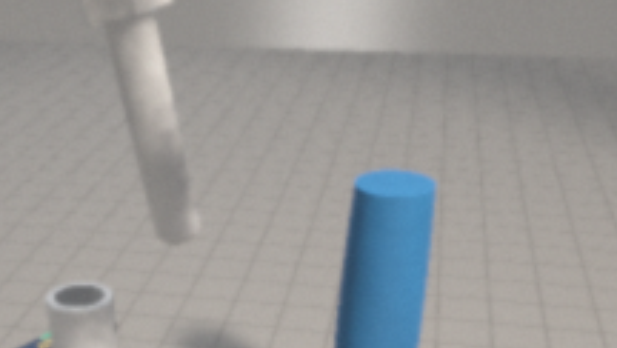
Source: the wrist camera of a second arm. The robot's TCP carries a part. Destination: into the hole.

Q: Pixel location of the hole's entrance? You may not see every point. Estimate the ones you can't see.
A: (79, 295)
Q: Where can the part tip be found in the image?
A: (179, 239)
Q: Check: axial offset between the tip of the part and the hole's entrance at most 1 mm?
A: No
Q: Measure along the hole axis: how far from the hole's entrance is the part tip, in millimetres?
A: 14.3 mm
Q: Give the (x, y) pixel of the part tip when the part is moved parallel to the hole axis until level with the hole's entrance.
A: (181, 297)
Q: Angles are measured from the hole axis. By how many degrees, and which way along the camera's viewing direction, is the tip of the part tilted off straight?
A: 4° toward the camera
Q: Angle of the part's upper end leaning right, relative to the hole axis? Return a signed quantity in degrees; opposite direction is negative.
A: -11
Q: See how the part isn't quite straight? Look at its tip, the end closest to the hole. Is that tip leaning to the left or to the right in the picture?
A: Right
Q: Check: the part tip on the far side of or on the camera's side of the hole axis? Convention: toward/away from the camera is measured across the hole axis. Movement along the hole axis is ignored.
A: Camera's side
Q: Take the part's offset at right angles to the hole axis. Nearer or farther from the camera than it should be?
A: nearer
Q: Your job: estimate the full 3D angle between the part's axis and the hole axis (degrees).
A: 12°
